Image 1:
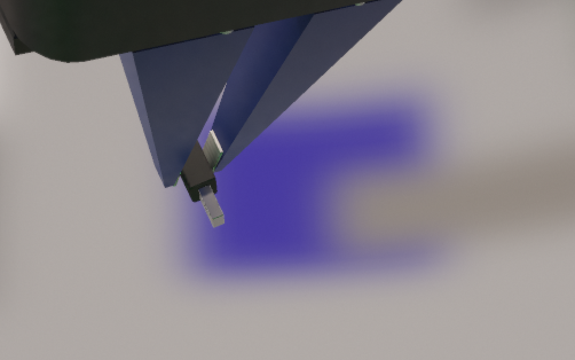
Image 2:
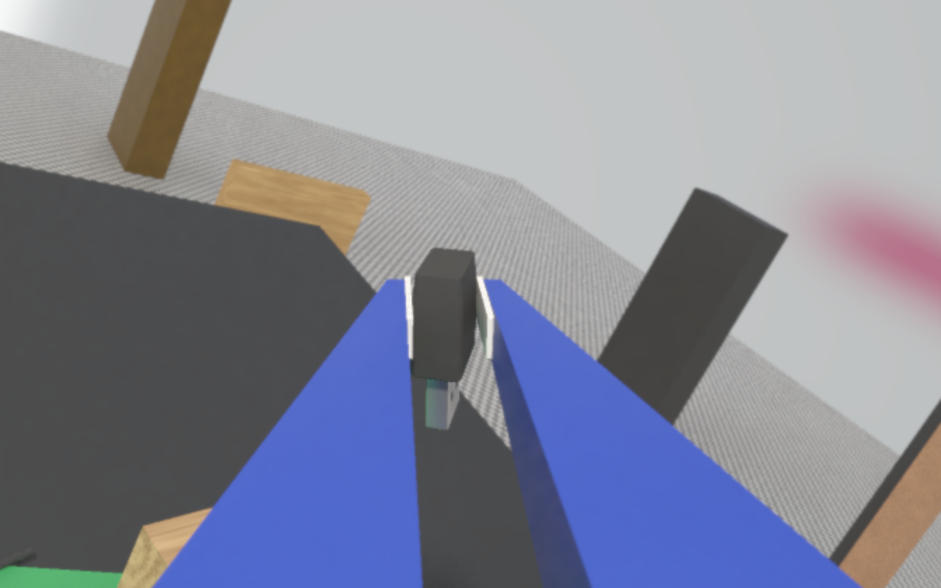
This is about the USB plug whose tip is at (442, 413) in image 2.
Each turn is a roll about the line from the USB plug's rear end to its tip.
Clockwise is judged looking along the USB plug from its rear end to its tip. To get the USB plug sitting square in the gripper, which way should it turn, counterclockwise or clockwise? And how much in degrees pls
15.5 degrees counterclockwise

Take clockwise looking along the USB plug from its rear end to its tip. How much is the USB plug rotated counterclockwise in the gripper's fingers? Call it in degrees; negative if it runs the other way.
-15.5

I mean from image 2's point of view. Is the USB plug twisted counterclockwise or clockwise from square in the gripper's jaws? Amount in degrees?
15.5 degrees clockwise
